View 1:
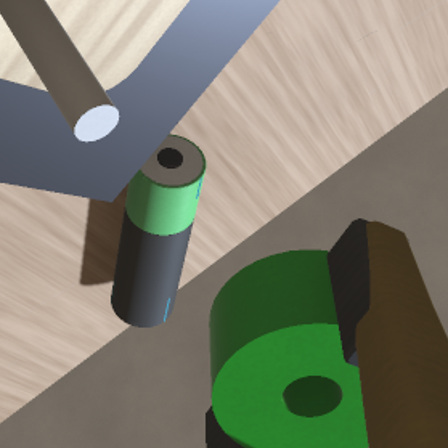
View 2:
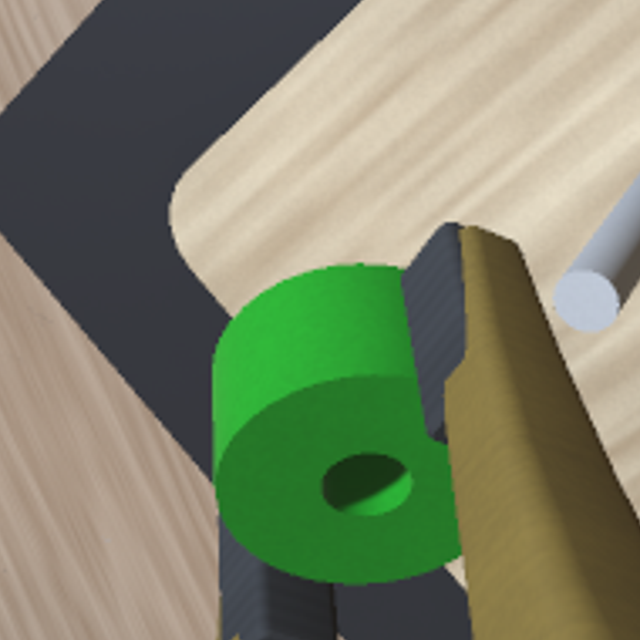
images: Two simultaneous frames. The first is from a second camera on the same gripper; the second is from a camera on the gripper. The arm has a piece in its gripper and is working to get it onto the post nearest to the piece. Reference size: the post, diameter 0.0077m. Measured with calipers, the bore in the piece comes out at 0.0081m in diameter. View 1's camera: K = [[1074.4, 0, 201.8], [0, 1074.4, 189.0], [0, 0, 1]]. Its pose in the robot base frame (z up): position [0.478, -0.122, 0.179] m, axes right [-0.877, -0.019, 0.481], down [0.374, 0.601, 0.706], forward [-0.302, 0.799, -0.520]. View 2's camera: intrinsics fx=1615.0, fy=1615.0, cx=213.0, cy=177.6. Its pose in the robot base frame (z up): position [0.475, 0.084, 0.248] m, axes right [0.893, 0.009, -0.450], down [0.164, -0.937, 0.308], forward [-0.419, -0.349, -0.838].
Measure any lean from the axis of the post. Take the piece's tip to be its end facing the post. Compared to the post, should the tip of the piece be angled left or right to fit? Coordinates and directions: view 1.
Left.
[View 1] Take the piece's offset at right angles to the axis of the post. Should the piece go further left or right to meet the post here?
left
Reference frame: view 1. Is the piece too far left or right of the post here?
right
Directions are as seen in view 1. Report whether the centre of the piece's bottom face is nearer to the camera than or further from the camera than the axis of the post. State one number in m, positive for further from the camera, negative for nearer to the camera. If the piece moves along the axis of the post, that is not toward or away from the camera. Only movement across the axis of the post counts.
0.0109
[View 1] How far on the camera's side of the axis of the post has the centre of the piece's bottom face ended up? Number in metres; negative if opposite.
-0.0109
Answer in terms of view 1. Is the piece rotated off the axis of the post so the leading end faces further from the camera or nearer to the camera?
Further
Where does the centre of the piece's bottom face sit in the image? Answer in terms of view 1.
x=302, y=319
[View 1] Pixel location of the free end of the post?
x=97, y=123
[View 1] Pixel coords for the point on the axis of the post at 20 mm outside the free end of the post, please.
x=155, y=215
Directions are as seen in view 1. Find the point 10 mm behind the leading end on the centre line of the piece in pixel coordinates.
x=308, y=370
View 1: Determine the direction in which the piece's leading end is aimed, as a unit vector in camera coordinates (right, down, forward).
[-0.02, -0.60, 0.80]
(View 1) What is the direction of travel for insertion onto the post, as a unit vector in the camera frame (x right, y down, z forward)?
[-0.48, -0.71, 0.52]
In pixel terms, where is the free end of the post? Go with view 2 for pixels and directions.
x=585, y=301
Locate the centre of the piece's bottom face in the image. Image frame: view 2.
x=352, y=369
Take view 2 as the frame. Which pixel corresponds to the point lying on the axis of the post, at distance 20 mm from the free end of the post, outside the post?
x=537, y=371
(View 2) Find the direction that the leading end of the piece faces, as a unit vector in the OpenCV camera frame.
[-0.02, -0.60, 0.80]
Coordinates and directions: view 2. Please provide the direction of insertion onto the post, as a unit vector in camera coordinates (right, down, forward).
[0.45, -0.31, 0.84]
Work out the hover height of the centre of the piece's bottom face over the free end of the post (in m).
0.0416 m
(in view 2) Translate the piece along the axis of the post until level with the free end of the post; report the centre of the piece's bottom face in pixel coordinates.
x=486, y=225
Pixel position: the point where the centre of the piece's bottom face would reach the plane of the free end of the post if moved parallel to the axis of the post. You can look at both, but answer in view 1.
x=168, y=125
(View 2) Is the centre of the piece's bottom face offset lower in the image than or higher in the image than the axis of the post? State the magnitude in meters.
Higher, 0.0073 m
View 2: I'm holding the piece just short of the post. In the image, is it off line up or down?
up
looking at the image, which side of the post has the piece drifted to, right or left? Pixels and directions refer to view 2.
left
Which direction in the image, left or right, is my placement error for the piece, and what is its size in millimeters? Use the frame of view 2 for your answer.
Left, 12.4 mm
